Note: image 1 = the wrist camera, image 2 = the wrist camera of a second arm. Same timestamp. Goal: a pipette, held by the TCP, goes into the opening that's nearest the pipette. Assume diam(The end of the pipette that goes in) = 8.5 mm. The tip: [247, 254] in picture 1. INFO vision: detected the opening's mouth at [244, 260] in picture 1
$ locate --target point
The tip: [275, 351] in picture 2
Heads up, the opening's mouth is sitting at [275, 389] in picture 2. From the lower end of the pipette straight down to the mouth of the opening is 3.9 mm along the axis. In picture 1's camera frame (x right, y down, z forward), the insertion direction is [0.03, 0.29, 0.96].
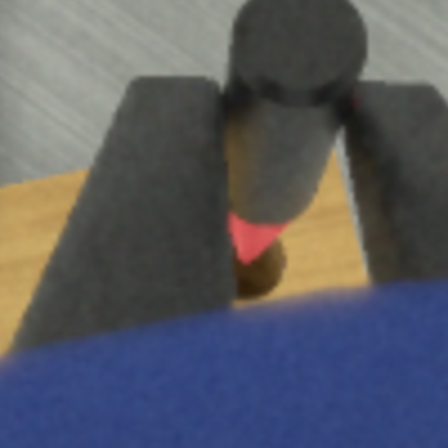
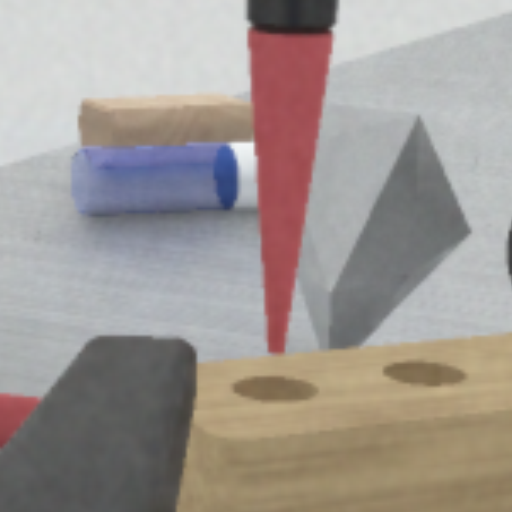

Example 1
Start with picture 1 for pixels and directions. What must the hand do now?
It's lined up and straight, so push it straight in.
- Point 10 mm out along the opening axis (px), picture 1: [249, 241]
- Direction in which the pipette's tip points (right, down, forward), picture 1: [0.03, 0.28, 0.96]
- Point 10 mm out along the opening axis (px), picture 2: [279, 293]
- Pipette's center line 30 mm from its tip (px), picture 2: [289, 53]
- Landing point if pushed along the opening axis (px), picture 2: [274, 388]
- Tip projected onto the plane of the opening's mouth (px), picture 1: [245, 261]

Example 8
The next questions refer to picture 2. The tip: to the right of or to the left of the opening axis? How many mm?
0 mm
